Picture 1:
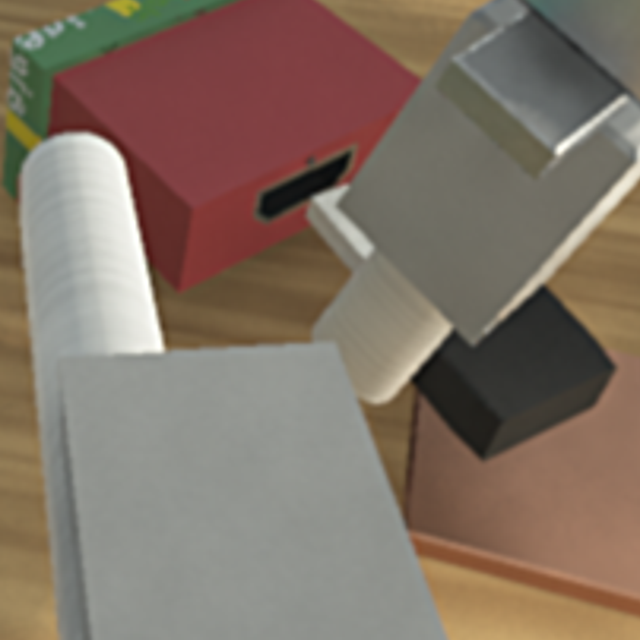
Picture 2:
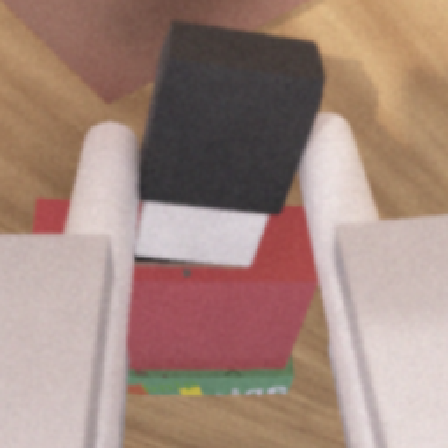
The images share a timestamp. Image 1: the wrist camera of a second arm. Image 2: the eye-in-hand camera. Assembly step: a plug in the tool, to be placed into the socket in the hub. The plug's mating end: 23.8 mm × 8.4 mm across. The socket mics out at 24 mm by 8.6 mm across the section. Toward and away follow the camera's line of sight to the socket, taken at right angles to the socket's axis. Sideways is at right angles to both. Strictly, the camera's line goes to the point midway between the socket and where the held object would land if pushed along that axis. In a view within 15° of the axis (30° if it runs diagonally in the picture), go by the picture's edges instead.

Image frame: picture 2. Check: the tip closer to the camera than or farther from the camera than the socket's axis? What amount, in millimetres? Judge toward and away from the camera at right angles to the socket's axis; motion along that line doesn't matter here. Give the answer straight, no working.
Closer, 8.2 mm

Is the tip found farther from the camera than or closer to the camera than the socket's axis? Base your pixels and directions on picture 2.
Closer

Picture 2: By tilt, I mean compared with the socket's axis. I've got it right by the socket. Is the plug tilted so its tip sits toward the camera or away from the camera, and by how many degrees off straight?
Tip toward the camera, 6°

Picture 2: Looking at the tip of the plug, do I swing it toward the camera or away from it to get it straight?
Away

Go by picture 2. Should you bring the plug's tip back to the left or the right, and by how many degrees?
The right, 5°

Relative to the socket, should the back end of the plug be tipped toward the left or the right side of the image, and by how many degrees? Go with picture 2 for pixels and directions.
Toward the left side, 5 degrees

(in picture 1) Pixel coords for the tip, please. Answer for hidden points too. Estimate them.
[356, 193]

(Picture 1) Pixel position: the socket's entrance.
[304, 187]

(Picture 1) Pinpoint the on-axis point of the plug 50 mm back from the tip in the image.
[544, 407]

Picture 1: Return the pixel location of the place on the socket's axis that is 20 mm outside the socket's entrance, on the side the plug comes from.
[378, 252]

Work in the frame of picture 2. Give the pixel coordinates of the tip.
[192, 246]

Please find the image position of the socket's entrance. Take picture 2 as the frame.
[185, 247]

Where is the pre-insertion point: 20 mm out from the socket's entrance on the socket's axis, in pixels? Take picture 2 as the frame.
[193, 192]

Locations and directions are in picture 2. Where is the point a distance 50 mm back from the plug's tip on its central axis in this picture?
[245, 56]

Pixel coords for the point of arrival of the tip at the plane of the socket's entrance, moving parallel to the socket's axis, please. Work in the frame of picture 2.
[187, 278]

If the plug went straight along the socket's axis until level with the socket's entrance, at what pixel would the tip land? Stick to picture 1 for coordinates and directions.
[310, 155]
